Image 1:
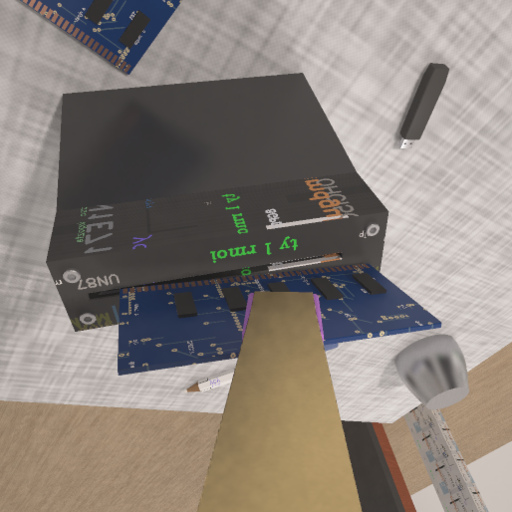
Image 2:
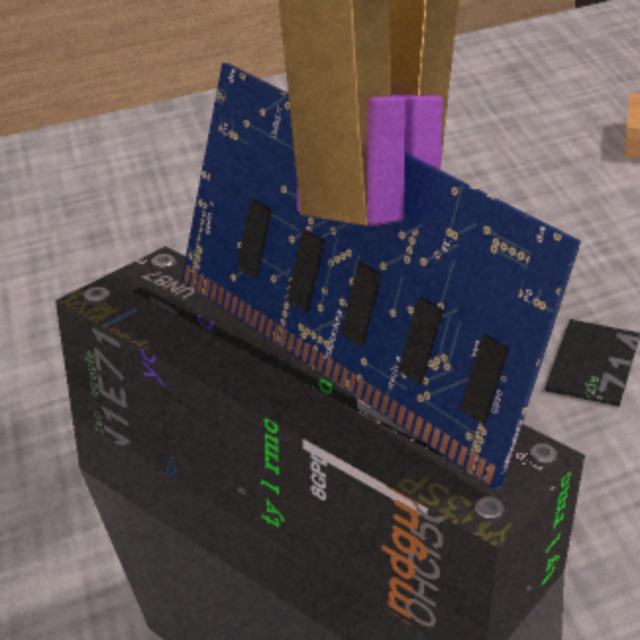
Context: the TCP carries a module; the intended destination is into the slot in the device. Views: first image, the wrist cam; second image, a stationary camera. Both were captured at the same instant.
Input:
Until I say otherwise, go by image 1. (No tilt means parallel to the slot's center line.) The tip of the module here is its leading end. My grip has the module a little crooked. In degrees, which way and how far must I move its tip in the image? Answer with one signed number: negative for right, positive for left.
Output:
-5°

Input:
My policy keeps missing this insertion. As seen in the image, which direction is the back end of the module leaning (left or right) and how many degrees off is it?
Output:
Right, 5 degrees

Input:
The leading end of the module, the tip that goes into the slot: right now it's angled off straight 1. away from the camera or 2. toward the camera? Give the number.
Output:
1

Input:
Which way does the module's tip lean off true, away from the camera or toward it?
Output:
Away

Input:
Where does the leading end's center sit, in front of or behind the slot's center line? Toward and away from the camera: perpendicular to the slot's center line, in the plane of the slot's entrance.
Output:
Behind

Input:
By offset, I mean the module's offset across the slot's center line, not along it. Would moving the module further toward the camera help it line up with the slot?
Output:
Yes

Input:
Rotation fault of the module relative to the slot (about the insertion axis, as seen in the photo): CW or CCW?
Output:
CW

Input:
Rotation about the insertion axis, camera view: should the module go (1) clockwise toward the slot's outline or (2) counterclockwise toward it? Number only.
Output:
2

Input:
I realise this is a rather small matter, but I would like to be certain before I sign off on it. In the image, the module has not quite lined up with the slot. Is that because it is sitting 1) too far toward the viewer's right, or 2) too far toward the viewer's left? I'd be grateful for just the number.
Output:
1

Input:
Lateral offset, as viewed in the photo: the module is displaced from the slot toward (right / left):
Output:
Right
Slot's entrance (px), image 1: (221, 275)
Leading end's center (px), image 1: (252, 277)
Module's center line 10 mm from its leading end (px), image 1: (260, 289)
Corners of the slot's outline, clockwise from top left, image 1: (91, 293), (338, 253), (338, 259), (93, 299)
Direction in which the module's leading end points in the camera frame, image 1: [-0.29, -0.41, 0.86]
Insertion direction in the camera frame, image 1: [-0.25, -0.63, 0.73]
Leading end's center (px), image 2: (326, 375)
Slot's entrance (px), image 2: (287, 367)
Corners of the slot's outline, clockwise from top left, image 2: (135, 291), (144, 287), (465, 455), (457, 462)
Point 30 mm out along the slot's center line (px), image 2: (286, 229)
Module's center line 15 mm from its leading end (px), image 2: (344, 301)
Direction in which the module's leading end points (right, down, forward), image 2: [-0.28, 0.90, 0.34]
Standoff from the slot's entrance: 3.3 mm
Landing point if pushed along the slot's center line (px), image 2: (326, 389)
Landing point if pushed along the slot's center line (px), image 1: (250, 271)

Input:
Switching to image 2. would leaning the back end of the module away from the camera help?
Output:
no

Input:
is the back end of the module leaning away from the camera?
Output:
yes
